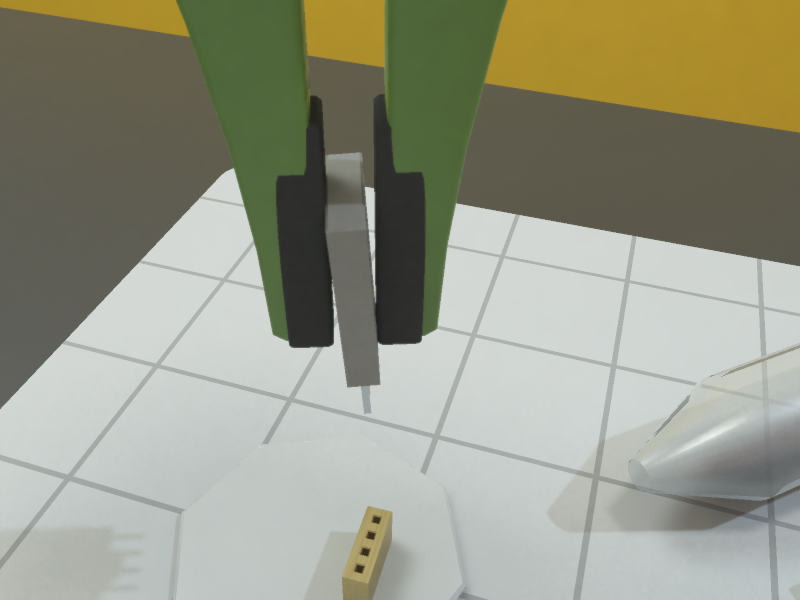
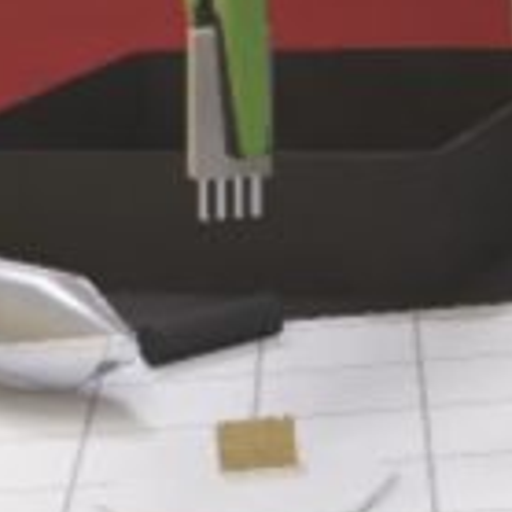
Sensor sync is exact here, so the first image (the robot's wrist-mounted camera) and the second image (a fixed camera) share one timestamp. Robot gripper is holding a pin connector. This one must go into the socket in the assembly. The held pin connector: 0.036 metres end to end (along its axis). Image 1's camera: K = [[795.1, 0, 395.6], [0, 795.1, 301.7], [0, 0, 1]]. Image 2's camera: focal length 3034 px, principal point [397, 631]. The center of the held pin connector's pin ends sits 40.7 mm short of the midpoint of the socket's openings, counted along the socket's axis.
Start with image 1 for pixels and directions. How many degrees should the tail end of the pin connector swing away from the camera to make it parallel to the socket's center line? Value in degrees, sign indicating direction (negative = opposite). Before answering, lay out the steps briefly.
If it were straight, the pin connector would be seen about 44° from end-on
It's seen about 40° from end-on
Its tail end leans 44 - 40 = 4° closer to the camera, so its bottom points farther from the camera
Answer: 4
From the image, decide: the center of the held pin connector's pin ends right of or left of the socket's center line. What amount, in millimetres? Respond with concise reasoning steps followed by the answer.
Bottom at [366, 382], socket at [368, 543]
Gap along the axis ≈ 40.7 mm
Pushed straight in, it lands at [369, 539]
Its miss has a component of 1.2 px right
Scale that way ≈ 5.52 px/mm
Offset = 1.2 / 5.52 = 0.2 mm
Answer: right, 0.2 mm
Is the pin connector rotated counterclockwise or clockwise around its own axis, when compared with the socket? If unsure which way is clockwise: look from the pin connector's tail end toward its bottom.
counterclockwise
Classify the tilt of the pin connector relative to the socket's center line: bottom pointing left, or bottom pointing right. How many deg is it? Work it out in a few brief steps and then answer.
Bottom at [366, 382]
30 mm back along its center line: [348, 225]
If it were straight, that would be at [363, 213]
The difference has a component of 14.5 px left
At about 8.12 px/mm, that's 14.5 / 8.12 = 1.8 mm
Its tail end leans asin(1.8 / 30) = 3° that way, so its bottom points right
Answer: right, 3°
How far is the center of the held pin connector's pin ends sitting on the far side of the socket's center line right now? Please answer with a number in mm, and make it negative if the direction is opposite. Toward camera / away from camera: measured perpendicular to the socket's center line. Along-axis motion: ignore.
0.8
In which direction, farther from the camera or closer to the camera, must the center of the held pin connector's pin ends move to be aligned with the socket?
closer
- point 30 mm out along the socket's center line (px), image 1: [365, 433]
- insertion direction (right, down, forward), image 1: [-0.01, 0.76, 0.64]
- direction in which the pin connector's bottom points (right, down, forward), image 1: [0.04, 0.71, 0.70]
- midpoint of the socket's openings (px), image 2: [254, 421]
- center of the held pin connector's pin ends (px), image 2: [229, 216]
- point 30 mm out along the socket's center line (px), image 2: [239, 271]
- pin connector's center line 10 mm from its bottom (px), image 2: [229, 165]
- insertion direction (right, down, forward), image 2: [0.08, 0.93, 0.35]
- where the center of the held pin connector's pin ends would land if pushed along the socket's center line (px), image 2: [250, 422]
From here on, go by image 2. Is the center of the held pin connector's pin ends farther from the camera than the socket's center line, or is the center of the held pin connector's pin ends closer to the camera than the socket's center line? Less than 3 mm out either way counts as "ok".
ok
